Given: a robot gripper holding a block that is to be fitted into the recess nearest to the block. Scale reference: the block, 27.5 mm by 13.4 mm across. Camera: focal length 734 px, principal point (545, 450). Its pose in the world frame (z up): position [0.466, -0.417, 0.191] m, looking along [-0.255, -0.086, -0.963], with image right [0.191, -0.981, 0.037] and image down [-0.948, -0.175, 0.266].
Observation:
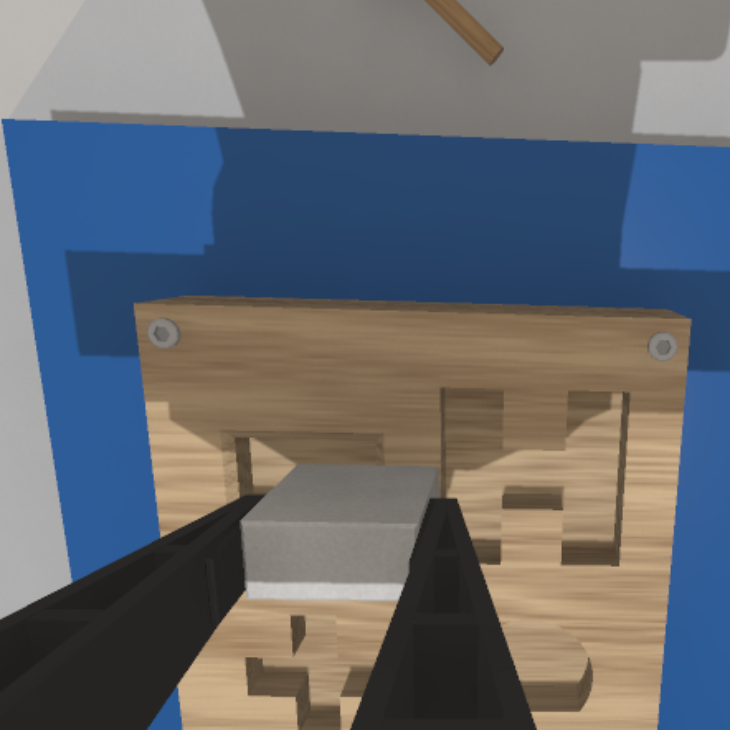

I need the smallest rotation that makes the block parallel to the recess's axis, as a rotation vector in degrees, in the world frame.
[0, 0, 0]
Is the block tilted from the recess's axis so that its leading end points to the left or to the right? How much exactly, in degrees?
0.0°
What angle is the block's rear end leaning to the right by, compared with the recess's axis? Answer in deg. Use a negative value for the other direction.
0.0
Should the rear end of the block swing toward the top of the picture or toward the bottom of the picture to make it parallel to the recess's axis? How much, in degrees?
0.0°
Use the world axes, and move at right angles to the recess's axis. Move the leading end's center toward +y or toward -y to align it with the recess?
+y
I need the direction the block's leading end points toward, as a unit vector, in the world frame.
[0.00, 0.00, -1.00]
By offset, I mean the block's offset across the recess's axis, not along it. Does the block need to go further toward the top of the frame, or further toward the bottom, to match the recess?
Further toward the top
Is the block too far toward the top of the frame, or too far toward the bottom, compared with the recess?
Too far toward the bottom
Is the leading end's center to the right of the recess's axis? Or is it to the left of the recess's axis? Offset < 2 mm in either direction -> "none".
Right
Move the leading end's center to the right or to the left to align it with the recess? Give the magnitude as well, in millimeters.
14.4 mm left
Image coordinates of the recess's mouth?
(304, 476)
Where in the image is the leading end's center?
(370, 496)
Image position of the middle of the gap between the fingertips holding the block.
(353, 523)
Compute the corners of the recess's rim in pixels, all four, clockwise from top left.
(230, 440), (374, 443), (376, 510), (236, 508)
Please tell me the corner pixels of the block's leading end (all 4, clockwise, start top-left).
(301, 465), (436, 468), (436, 526), (305, 524)
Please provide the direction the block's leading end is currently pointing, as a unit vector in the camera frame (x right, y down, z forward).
[-0.04, -0.27, 0.96]
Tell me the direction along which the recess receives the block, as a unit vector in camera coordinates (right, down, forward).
[-0.04, -0.27, 0.96]
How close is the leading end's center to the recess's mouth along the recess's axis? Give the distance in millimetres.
6.0 mm
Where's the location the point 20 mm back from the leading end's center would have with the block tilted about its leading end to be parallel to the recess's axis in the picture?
(348, 533)
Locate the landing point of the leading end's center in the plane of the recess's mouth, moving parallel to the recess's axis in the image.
(375, 486)
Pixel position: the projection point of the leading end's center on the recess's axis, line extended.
(296, 485)
